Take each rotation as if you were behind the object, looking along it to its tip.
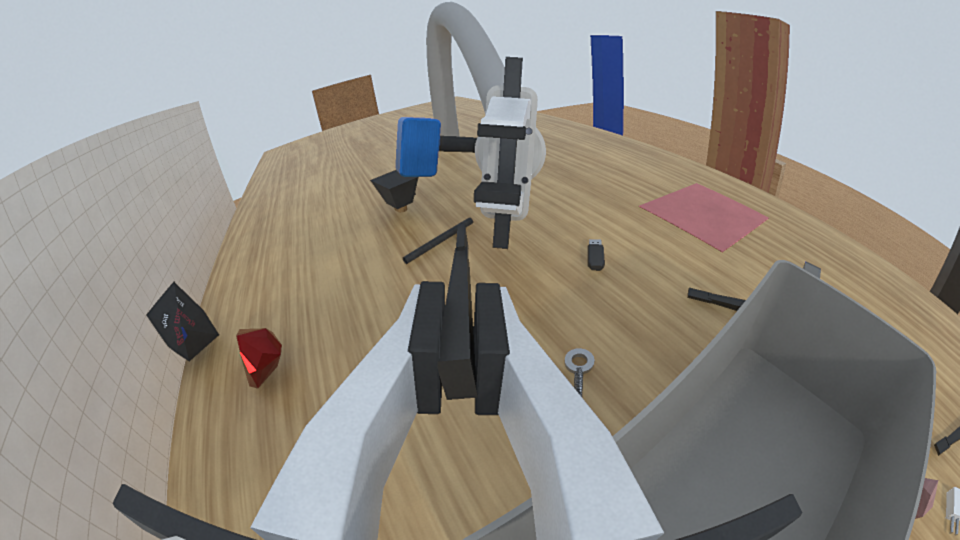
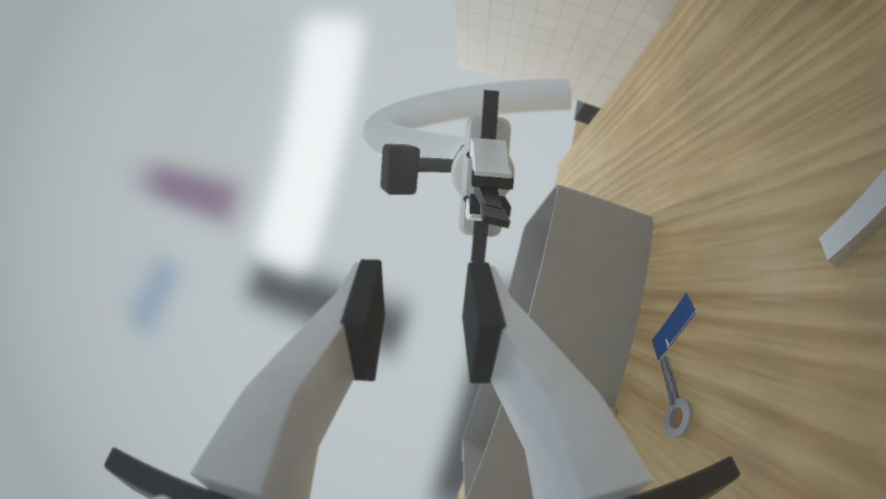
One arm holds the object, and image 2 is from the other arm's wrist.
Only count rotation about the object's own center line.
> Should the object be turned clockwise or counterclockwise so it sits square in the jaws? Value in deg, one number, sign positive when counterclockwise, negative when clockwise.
-10
